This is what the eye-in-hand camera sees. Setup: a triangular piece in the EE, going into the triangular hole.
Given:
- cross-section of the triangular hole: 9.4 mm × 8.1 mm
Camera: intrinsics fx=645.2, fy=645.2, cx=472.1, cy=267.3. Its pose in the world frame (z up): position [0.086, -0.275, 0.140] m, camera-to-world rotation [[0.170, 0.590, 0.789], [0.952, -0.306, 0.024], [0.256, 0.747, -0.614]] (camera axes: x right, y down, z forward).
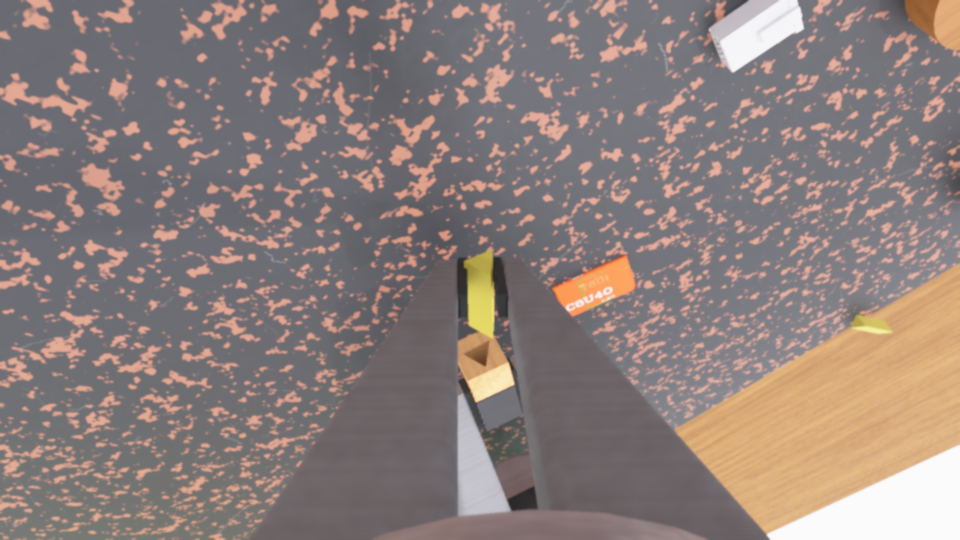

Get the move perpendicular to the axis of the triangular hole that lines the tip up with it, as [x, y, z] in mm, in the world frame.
[0.1, -4.1, -1.7]
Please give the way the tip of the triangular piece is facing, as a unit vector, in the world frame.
[0.99, -0.12, -0.04]
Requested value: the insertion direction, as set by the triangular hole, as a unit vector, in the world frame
[1.00, 0.00, 0.06]
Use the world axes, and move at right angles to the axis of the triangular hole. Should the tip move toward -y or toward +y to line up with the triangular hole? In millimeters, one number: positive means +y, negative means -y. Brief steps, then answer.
Move to the right ≈ -4.1 mm, along [0.00, 1.00, 0.01]
Move away from the viewer ≈ 1.7 mm, along [0.06, 0.01, -1.00]
y: -4.1 × 1.0 + 1.7 × 0.01 = -4.1 mm
So: -4.1
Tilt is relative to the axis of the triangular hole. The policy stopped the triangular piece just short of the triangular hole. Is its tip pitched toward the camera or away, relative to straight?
Its tip is pitched away from the camera.
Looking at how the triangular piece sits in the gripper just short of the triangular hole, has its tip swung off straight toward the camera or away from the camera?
Its tip has swung 6° away from the camera.
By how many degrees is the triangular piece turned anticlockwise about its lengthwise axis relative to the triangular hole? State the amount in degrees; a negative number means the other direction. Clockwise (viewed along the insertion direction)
3
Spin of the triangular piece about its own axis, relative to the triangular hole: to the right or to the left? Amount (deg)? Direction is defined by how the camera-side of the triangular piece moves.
3° right
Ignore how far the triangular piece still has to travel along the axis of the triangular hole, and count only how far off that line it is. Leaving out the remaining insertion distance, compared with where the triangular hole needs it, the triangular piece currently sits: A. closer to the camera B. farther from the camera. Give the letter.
A
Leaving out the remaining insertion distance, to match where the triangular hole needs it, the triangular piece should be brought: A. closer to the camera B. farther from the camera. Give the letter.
B
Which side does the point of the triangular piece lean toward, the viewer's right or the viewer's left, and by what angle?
The viewer's left, 7°
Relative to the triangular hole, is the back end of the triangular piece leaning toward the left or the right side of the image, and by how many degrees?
Toward the right side, 7 degrees
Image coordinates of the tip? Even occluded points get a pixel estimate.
x=485, y=326
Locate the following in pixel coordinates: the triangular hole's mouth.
x=478, y=353
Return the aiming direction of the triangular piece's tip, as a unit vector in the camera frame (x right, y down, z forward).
[0.04, 0.59, 0.81]
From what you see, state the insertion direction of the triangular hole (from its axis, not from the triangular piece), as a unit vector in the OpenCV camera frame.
[0.19, 0.63, 0.75]
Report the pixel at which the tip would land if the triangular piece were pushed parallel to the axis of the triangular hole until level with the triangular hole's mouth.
x=493, y=353
